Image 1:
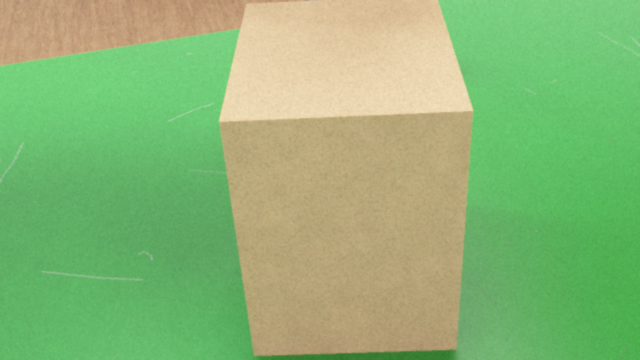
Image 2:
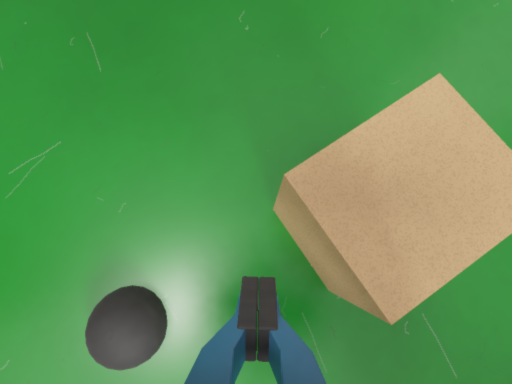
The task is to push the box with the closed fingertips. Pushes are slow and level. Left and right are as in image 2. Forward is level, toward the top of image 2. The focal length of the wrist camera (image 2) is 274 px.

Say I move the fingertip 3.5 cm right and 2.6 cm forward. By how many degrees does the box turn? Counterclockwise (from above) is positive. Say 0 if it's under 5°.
0
